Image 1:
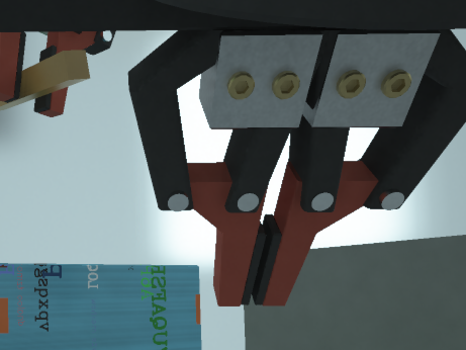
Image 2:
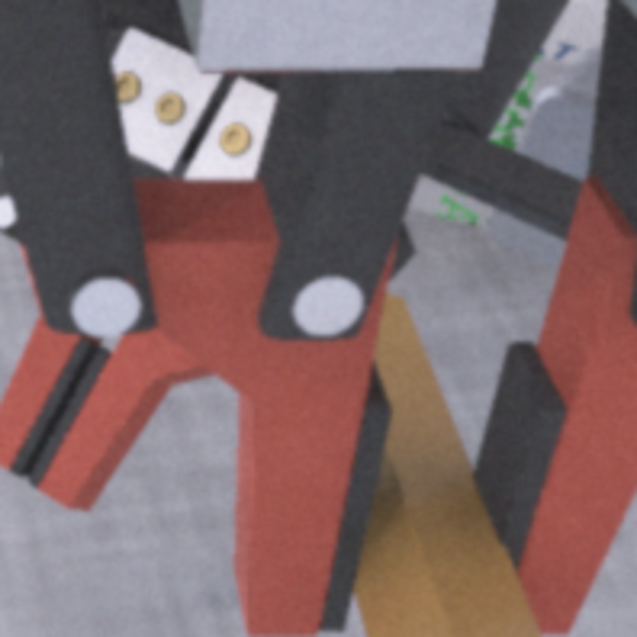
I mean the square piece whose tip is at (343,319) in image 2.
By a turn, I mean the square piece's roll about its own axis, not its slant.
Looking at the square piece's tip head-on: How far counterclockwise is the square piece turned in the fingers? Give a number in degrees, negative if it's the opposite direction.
22
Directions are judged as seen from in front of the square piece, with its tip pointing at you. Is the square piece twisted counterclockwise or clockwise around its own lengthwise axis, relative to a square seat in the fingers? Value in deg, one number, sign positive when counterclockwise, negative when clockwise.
22
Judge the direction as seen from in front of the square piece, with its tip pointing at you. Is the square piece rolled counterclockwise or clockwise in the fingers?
counterclockwise
